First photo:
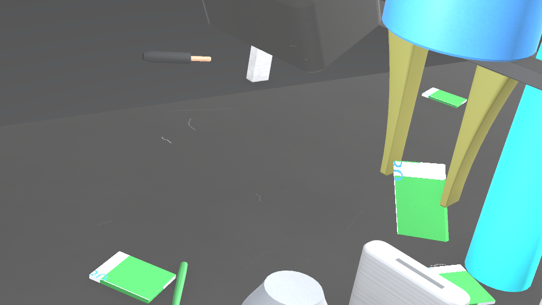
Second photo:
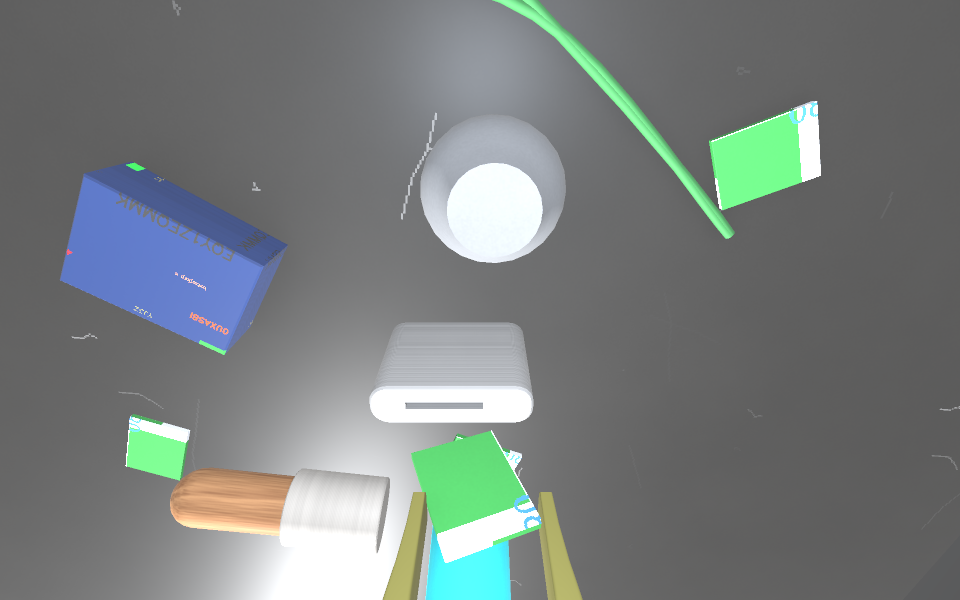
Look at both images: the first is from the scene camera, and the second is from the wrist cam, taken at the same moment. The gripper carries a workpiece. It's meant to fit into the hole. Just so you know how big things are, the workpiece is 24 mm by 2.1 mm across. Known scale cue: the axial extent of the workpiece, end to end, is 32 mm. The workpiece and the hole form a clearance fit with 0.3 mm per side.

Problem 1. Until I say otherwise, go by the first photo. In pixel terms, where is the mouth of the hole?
(419, 273)
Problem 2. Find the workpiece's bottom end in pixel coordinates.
(422, 237)
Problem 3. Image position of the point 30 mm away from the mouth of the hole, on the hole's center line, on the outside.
(437, 212)
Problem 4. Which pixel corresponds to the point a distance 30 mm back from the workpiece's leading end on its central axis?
(418, 167)
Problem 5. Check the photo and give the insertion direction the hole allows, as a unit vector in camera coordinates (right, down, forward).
[-0.16, 0.89, 0.43]
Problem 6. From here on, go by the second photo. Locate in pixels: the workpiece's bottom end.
(452, 443)
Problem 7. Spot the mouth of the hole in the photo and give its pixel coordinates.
(444, 405)
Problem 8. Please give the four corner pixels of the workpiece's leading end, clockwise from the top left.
(410, 452), (491, 430), (491, 435), (411, 458)
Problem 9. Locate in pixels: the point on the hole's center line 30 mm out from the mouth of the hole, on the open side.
(435, 482)
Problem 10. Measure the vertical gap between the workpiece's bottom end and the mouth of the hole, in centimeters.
1.57 cm
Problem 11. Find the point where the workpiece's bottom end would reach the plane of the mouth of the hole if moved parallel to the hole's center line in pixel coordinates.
(455, 407)
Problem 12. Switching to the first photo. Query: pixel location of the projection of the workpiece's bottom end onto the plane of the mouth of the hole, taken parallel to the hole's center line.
(413, 268)
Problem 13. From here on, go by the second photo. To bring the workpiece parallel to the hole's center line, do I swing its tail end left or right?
left
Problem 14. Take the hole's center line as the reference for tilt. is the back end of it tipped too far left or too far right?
right
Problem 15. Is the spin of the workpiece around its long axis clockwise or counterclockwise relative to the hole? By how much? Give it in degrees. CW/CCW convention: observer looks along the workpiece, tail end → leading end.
0°
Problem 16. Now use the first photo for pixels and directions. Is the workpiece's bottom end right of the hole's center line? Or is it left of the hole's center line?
left
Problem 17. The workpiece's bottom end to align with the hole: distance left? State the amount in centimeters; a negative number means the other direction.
-0.29
